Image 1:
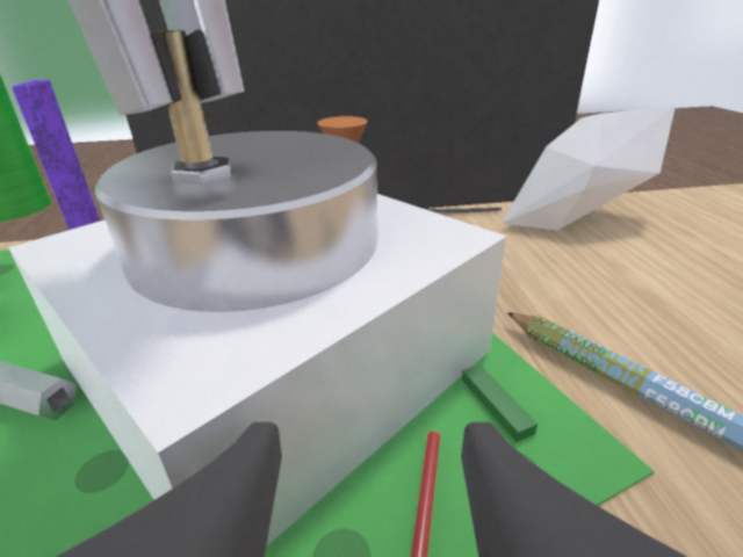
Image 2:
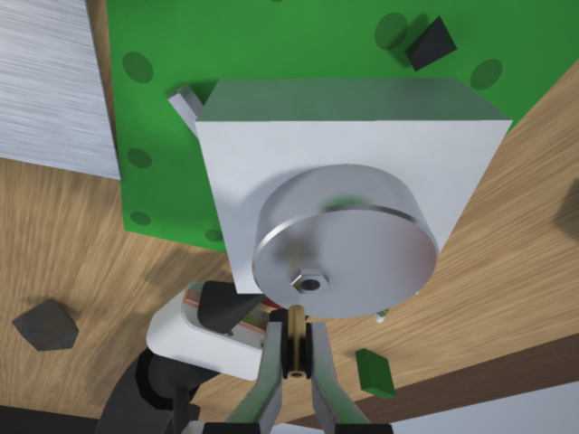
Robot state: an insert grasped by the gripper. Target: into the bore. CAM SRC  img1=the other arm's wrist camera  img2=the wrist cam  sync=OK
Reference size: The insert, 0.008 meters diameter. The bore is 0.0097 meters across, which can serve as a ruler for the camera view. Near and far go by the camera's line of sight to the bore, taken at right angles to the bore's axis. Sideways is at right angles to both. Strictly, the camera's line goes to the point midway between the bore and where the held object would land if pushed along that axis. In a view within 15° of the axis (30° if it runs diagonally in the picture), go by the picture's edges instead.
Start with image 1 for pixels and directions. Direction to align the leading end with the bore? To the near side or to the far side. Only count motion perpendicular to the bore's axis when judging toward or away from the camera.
Far side
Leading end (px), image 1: (197, 158)
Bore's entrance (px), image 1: (200, 163)
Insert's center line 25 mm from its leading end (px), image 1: (172, 53)
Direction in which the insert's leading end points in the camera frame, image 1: [0.04, 0.86, 0.51]
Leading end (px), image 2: (296, 309)
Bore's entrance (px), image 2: (310, 285)
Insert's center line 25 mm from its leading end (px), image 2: (296, 362)
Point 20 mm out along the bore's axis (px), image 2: (312, 325)
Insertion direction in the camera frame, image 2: [0.01, -0.68, 0.73]
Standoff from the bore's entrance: 5 mm
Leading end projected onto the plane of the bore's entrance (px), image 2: (296, 299)
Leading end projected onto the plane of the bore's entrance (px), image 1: (201, 178)
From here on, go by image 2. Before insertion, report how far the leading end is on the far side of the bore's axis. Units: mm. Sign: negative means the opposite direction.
+12
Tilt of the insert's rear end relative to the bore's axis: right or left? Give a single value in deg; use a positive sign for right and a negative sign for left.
0
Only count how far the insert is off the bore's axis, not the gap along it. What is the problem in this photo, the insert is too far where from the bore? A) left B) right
A
